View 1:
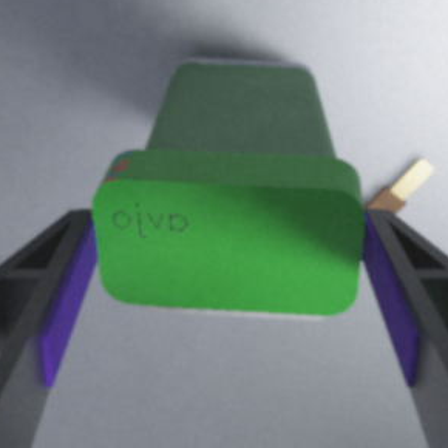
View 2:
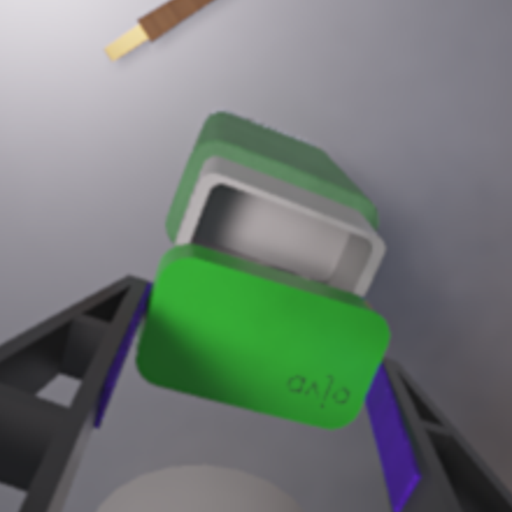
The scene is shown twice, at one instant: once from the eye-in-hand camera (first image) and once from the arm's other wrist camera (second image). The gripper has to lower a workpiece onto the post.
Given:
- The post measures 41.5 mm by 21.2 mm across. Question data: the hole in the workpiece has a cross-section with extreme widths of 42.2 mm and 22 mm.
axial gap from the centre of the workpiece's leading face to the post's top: 5.4 mm
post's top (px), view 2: (279, 251)
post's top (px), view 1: (235, 272)
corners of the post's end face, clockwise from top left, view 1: (133, 221), (341, 231), (331, 321), (134, 311)
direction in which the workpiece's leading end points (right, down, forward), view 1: [0.10, -0.49, 0.87]
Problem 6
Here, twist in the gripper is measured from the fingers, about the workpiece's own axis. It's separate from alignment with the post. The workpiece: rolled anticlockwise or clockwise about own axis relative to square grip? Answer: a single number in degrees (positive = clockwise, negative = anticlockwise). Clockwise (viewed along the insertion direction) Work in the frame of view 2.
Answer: -0.4
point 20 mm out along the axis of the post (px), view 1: (232, 329)
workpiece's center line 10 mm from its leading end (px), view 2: (263, 345)
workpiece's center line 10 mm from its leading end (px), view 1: (227, 244)
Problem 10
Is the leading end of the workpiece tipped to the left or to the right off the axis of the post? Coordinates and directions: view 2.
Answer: left
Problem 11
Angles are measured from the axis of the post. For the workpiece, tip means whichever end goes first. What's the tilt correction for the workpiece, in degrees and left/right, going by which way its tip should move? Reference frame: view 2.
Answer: 5.9° right
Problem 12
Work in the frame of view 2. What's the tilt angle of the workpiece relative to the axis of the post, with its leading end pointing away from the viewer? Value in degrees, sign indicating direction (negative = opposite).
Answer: 2.4
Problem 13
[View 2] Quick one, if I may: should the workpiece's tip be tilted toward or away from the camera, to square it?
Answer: Toward
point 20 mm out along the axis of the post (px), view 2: (287, 283)
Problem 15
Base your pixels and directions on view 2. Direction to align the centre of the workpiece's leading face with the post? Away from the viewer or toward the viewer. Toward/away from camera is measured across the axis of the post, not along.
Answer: toward
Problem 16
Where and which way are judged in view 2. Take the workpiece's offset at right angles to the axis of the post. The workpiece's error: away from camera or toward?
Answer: Away from the camera.
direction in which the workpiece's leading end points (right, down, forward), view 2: [-0.14, -0.30, 0.94]
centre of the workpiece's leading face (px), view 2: (256, 328)
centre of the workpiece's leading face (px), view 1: (233, 215)
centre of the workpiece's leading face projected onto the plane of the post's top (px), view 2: (255, 318)
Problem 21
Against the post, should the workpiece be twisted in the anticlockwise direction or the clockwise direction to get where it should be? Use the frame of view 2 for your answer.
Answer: clockwise
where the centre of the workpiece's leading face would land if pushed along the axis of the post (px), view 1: (233, 202)
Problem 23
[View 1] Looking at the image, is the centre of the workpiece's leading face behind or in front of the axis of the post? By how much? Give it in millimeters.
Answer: 15.7 mm in front
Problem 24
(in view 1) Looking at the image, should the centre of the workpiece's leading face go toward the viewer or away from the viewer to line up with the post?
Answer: away
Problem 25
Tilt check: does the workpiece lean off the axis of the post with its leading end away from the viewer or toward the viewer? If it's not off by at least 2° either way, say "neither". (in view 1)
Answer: toward
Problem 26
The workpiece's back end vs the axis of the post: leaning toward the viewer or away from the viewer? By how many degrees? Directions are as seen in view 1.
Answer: 5.0° away
